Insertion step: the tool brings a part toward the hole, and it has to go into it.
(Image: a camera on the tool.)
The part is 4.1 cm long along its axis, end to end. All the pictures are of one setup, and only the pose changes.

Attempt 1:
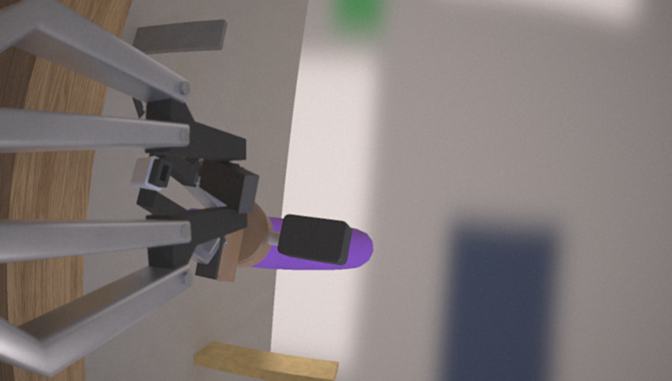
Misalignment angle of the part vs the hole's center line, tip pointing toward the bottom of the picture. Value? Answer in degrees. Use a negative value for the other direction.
-16.7
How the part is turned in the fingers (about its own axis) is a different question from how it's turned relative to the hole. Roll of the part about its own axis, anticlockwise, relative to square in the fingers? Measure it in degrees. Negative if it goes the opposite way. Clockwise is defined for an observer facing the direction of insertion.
-1.7
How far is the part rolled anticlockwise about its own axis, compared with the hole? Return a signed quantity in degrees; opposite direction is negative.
18.6
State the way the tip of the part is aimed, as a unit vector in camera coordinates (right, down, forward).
[-0.72, -0.30, 0.63]

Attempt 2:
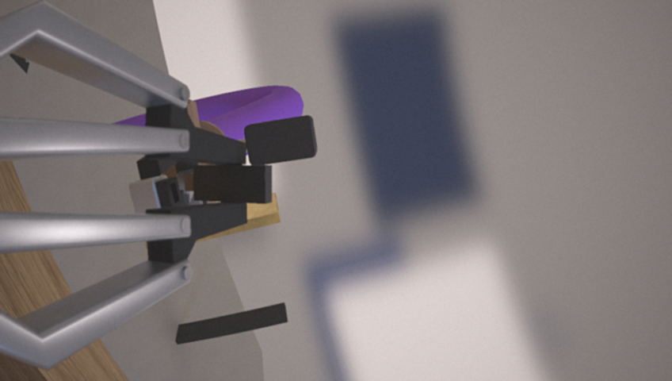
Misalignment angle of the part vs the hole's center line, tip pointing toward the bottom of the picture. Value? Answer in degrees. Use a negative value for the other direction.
-7.3
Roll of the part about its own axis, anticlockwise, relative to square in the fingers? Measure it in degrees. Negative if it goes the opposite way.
3.5
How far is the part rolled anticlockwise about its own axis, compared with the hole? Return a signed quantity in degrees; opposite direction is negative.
-10.4
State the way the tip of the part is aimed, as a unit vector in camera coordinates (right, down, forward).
[-0.97, -0.03, 0.22]
